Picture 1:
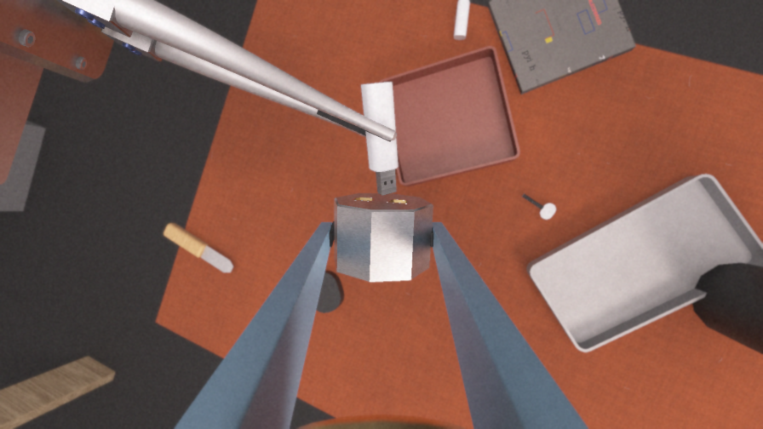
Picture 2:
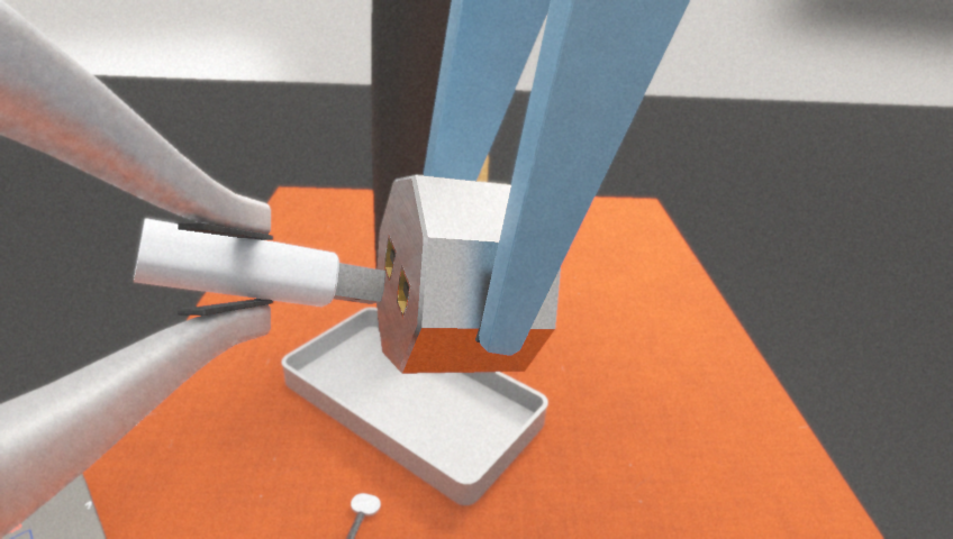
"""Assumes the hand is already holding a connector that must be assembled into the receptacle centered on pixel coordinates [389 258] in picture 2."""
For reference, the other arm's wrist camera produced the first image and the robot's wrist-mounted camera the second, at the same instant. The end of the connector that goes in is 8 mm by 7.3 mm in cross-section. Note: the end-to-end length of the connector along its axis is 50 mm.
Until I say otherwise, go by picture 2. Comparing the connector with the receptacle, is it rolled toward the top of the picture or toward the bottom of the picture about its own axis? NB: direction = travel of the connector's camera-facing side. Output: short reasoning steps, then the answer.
Across its tip, its midline runs from (376, 303) to (379, 273)
Matched to the receptacle, that would run from (373, 301) to (383, 275)
So it's rolled about 39° toward the top of the picture
=> up
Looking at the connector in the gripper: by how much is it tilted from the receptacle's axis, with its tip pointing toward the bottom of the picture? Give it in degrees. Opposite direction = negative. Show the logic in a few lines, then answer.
Tip at (378, 288)
50 mm back along its center line: (141, 251)
If it were straight, that would be at (140, 280)
The difference has a component of 29.1 px toward the top of the picture
At about 4.93 px/mm, that's 29.1 / 4.93 = 5.9 mm
Its back end leans asin(5.9 / 50) = 7° that way, so its tip points toward the bottom of the picture
=> 7
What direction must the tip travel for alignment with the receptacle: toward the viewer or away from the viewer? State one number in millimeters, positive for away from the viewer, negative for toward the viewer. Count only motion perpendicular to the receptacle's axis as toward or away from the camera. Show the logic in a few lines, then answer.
Picture 2: tip at (378, 288), receptacle at (389, 258)
Picture 1: tip at (385, 192), receptacle at (398, 201)
Let g be the gap along the axis, d the offset away from picture 2's camera, and s the offset downward in picture 2
s ≈ 7.3 mm
In picture 2 it looks 2.4 mm out along the axis: 0.97 g + 0.22 d - 0.01 s = 2.4
In picture 1 it looks -6.5 mm across the axis (right is positive): 0.94 d - 0.34 s = -6.5
Solving: g = 3.5 mm, d = -4.3 mm
=> 4.3
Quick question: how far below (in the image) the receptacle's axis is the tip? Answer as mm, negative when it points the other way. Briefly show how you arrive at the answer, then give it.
Tip at (378, 288), receptacle at (389, 258)
Gap along the axis ≈ 3.4 mm
Pushed straight in, it lands at (392, 288)
Its miss has a component of 29.7 px toward the bottom of the picture
Scale that way ≈ 4.07 px/mm
Offset = 29.7 / 4.07 = 7.3 mm
=> 7.3
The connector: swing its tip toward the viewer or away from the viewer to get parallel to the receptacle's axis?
toward
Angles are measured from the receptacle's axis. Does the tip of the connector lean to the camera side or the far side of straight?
It leans to the far side, by 9°.
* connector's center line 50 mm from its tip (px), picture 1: (376, 84)
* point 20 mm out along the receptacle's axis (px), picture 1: (400, 159)
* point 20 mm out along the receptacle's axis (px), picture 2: (306, 254)
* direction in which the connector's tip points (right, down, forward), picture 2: [0.85, 0.16, 0.50]
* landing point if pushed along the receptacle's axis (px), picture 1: (385, 198)
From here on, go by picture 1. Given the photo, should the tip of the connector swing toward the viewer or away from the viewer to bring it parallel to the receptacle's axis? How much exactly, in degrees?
toward, 9°
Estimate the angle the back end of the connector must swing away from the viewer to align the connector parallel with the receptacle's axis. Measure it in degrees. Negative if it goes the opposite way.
9
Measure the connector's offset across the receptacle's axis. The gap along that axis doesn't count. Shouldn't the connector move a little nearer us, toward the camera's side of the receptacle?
Yes
